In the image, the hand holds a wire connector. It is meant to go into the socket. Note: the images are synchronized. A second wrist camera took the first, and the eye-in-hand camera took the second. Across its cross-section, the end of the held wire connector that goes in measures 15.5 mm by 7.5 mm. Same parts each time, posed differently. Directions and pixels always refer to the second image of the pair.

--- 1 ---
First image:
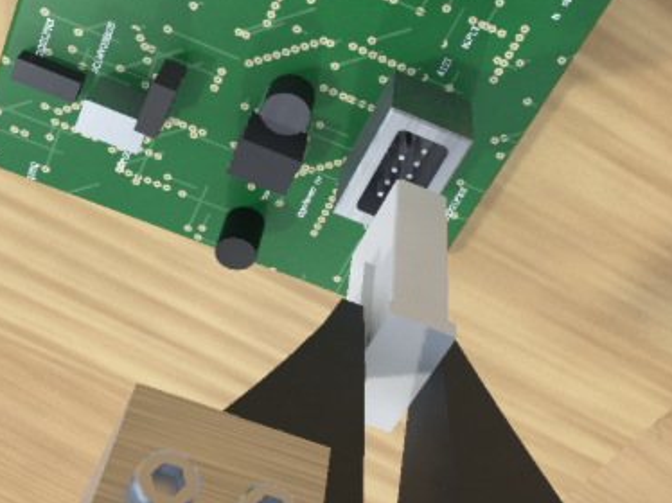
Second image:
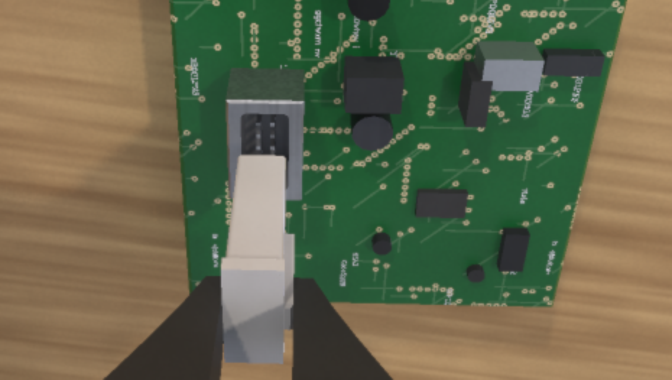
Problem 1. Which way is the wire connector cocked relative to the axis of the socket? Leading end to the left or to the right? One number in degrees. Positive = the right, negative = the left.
0
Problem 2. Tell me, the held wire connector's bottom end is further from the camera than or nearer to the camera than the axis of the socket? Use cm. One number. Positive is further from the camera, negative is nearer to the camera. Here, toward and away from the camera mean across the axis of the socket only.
0.0
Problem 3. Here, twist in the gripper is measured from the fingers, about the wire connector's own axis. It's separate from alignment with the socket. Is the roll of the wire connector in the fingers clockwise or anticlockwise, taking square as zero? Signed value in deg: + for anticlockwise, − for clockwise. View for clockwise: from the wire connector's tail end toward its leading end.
0

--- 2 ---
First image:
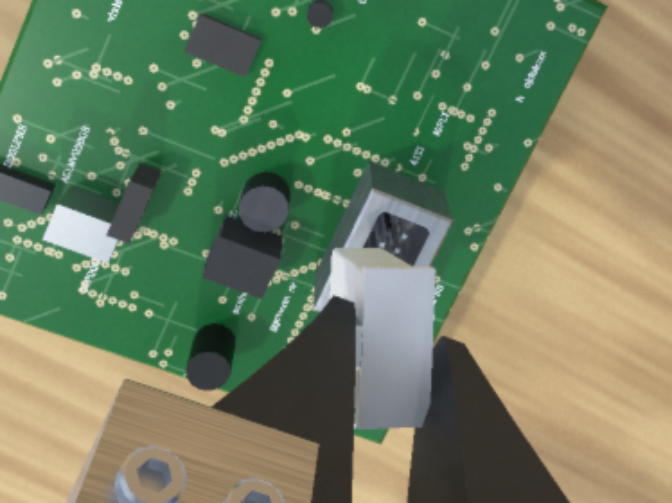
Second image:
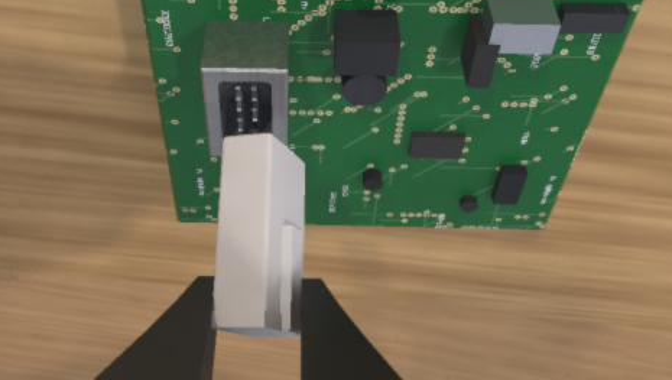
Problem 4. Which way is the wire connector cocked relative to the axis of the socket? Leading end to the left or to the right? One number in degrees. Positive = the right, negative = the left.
-1
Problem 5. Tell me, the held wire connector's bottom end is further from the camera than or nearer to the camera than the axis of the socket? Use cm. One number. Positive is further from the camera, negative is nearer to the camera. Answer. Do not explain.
-0.3
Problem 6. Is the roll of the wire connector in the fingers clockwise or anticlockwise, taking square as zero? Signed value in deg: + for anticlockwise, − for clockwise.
19
